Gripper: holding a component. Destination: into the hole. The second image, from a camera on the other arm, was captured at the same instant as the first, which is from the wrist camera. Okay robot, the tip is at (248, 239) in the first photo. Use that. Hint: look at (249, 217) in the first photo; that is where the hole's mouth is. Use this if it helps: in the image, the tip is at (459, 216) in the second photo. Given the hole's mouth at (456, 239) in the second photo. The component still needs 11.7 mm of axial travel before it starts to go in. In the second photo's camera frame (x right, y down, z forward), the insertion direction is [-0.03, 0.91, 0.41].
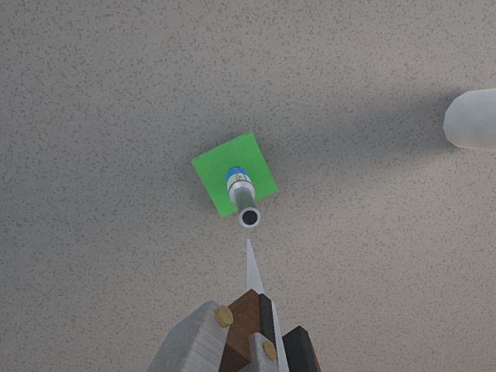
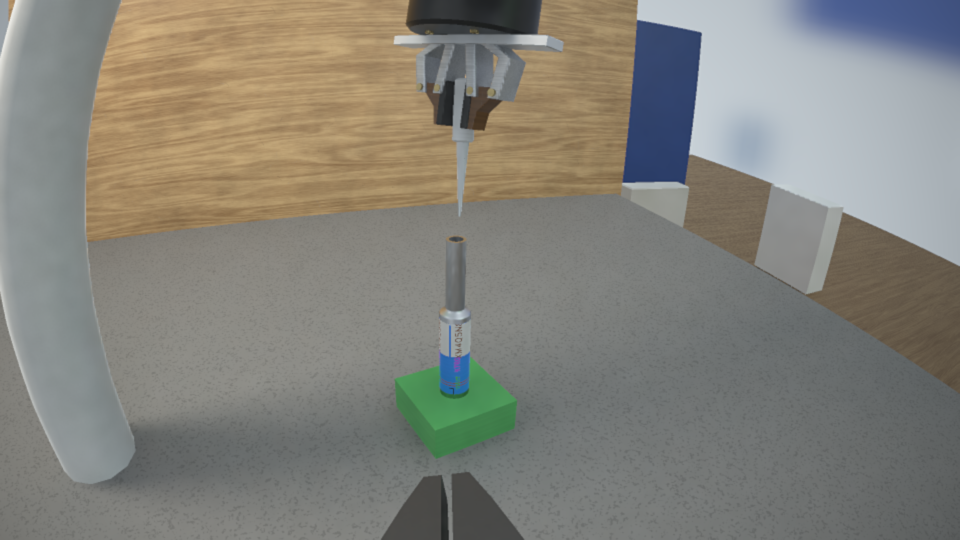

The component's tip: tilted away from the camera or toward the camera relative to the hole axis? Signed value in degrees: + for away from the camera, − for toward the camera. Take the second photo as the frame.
-8
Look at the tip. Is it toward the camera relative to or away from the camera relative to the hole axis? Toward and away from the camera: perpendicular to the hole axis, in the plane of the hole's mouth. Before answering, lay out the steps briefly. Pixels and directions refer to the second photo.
The second photo: tip at (459, 216), hole at (456, 239)
The first photo: tip at (248, 239), hole at (249, 217)
Let g be the gap along the axis, d the offset away from the second photo's camera, and s the offset to the right in the second photo
s ≈ 1.6 mm
In the second photo it looks 13.8 mm out along the axis: 0.94 g + 0.35 d = 13.8
In the first photo it looks 10.6 mm out along the axis: 0.37 g + 0.86 d - 0.34 s = 10.6
Solving: g = 11.7 mm, d = 7.9 mm
Answer: Away
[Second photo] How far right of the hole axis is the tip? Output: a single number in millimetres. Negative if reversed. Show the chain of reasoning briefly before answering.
Tip at (459, 216), hole at (456, 239)
Gap along the axis ≈ 11.7 mm
Pushed straight in, it lands at (459, 234)
Its miss has a component of 2.7 px right
Scale that way ≈ 1.66 px/mm
Offset = 2.7 / 1.66 = 1.6 mm
Answer: 1.6
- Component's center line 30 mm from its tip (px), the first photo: (253, 279)
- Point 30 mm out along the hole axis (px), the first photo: (257, 241)
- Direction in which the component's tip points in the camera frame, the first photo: [-0.08, -0.37, 0.93]
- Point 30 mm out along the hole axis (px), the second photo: (457, 190)
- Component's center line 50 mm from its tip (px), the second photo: (463, 132)
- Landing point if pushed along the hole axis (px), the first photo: (245, 230)
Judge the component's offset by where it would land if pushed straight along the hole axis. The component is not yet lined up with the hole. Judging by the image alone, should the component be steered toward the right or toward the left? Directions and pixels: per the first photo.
Toward the right
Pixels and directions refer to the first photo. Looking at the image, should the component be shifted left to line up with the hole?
No
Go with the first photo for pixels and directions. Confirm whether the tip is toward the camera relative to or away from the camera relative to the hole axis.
Away
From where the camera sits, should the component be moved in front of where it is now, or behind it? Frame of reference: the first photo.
in front
